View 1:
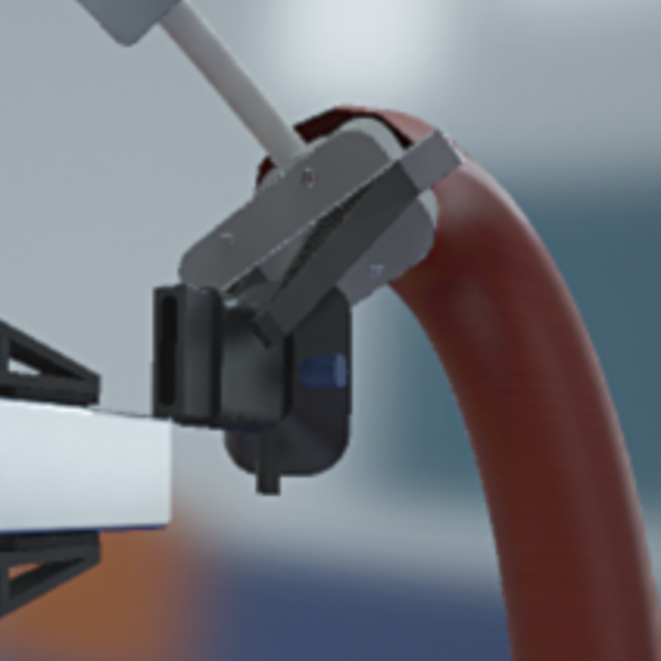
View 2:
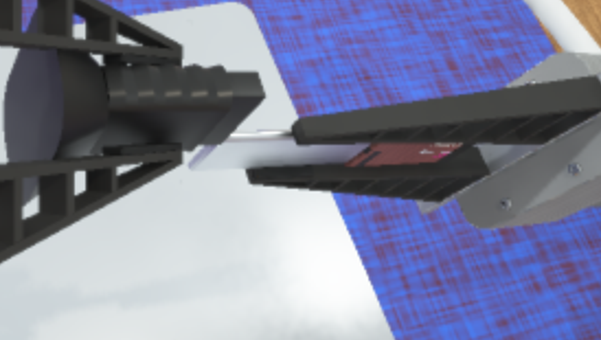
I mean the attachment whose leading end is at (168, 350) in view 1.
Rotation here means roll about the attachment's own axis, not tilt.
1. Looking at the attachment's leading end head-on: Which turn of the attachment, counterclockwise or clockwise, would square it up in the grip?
counterclockwise
